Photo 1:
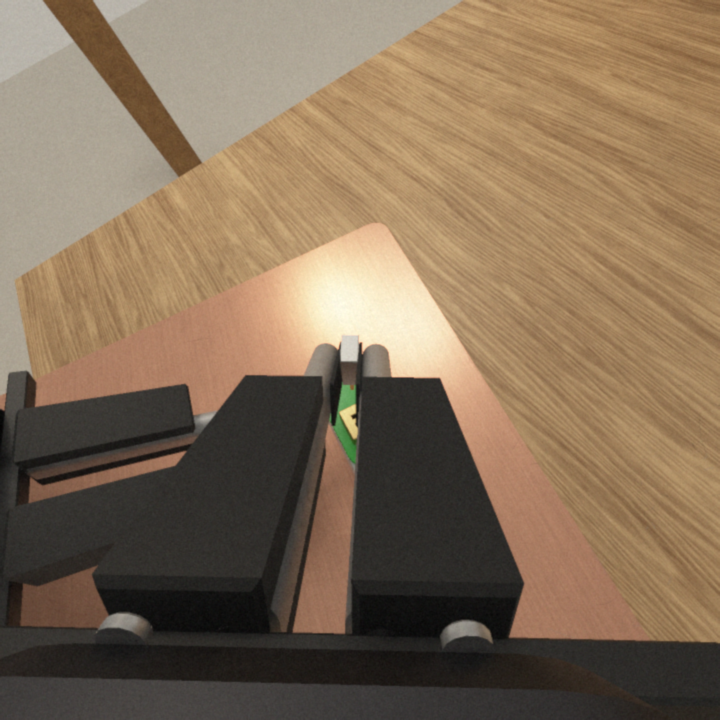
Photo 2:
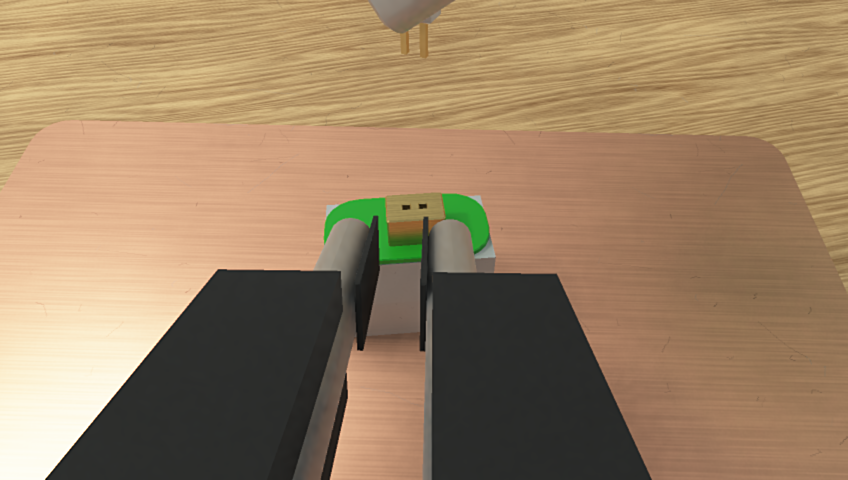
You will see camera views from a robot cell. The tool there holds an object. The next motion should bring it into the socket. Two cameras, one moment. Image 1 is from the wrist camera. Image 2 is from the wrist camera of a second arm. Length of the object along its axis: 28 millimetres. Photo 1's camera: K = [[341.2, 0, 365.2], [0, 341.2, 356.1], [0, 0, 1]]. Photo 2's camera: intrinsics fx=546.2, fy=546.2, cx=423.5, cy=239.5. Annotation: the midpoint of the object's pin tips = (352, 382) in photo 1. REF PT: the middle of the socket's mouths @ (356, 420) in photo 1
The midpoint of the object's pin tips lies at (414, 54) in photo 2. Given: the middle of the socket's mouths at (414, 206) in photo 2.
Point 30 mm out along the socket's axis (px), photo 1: (354, 398)
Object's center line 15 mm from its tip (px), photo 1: (351, 365)
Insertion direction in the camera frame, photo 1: [0.00, 0.51, 0.86]
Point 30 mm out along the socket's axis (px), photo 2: (412, 120)
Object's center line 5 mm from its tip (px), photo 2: (414, 34)
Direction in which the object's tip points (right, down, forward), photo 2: [0.01, 0.72, 0.69]
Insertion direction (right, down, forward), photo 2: [0.01, 0.72, 0.69]
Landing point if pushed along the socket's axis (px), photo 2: (418, 207)
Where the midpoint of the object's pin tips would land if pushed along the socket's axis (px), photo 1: (355, 422)
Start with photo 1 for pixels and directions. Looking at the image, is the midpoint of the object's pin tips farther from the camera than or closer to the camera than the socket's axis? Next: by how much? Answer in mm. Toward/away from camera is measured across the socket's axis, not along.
1.2 mm closer
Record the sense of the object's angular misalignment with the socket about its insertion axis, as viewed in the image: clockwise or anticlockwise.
clockwise
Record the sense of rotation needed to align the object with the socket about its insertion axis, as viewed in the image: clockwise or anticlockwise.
anticlockwise
